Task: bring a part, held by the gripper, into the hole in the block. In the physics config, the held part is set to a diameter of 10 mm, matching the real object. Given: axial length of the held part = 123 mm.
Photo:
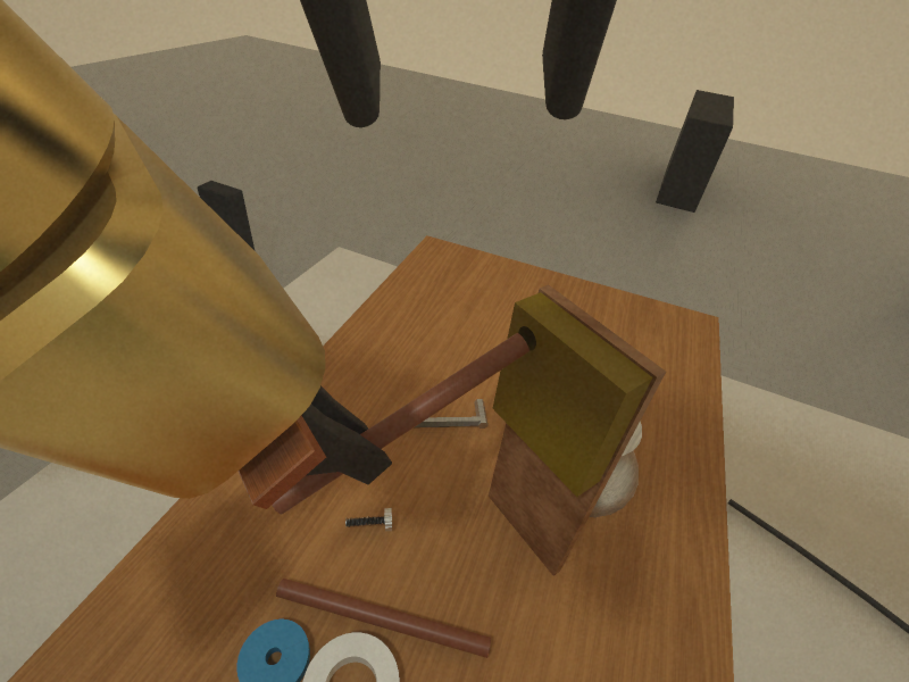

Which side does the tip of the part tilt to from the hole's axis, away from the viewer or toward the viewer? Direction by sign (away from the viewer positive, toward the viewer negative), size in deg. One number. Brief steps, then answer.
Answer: If it were straight, the part would be seen about 54° from end-on
It's seen about 74° from end-on
Its tail end leans 74 - 54 = 20° away from the viewer, so its tip points toward the viewer
=> -20
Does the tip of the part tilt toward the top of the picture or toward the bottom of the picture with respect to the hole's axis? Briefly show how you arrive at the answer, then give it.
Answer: Tip at (522, 342)
50 mm back along its center line: (428, 404)
If it were straight, that would be at (428, 384)
The difference has a component of 18.3 px toward the bottom of the picture
At about 2.43 px/mm, that's 18.3 / 2.43 = 7.5 mm
Its tail end leans asin(7.5 / 50) = 9° that way, so its tip points toward the top of the picture
=> up
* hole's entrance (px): (527, 338)
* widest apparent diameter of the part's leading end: 22 px
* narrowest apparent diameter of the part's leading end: 6 px
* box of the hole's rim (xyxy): [518, 326, 536, 350]
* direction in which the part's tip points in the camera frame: [0.83, -0.53, 0.16]
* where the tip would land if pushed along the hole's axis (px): (527, 340)
